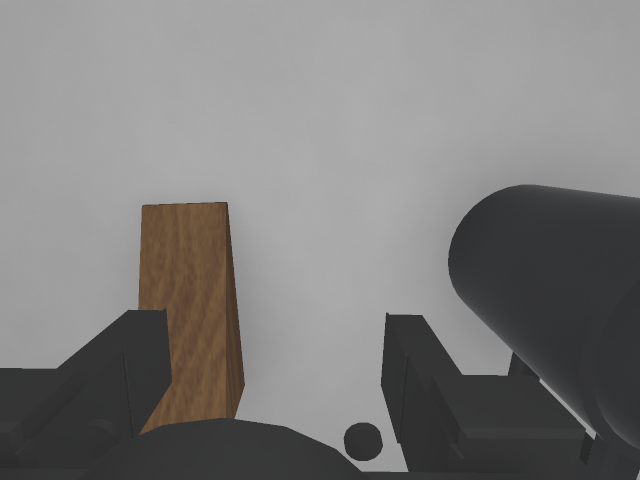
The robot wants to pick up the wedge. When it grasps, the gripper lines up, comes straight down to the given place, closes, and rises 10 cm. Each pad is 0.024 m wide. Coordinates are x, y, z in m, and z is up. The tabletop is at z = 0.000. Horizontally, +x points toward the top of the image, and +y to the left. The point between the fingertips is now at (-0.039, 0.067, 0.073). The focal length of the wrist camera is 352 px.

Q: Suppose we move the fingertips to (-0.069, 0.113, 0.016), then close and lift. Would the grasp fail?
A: No
